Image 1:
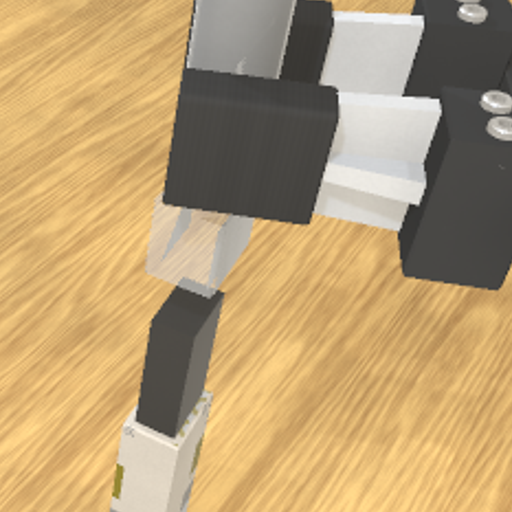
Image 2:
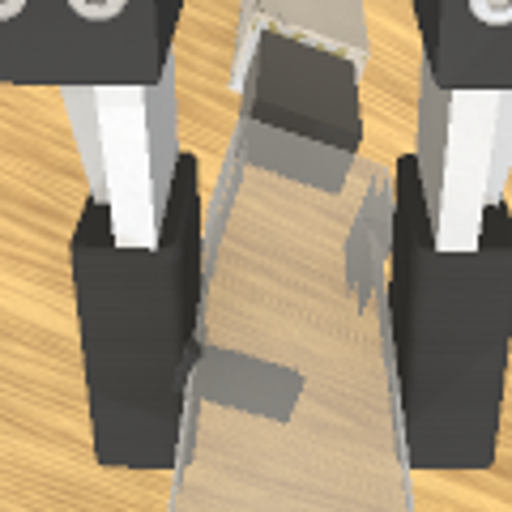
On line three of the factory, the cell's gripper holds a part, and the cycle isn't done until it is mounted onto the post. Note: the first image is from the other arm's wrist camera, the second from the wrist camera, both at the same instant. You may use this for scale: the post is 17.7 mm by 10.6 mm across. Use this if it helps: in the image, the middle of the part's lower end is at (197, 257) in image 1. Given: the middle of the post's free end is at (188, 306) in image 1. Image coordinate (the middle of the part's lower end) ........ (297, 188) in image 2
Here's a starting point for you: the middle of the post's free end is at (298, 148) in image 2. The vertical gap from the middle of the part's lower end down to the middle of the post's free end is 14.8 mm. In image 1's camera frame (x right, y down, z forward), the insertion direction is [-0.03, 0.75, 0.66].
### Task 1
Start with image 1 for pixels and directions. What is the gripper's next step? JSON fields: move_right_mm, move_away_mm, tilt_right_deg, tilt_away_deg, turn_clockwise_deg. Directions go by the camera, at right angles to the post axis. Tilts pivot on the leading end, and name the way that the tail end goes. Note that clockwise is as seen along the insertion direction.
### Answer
{"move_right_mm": 0.1, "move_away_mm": 0.0, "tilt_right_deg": 0, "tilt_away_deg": 0, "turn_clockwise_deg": 0}
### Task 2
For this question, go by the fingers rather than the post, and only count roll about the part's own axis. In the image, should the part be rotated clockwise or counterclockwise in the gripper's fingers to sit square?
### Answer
counterclockwise
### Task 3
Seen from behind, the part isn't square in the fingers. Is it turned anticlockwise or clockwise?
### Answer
clockwise
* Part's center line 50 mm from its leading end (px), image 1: (235, 55)
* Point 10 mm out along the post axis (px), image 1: (194, 273)
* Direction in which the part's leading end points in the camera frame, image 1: [-0.03, 0.75, 0.66]
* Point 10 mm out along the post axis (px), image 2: (297, 174)
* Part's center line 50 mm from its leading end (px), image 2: (295, 384)
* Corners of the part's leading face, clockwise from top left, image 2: (239, 113), (391, 166), (351, 258), (206, 211)
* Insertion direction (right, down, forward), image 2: [-0.01, -0.57, 0.82]
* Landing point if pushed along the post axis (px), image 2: (297, 148)
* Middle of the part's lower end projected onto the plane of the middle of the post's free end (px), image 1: (188, 306)
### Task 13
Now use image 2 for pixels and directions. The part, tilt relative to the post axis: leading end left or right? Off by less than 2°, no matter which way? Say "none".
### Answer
none
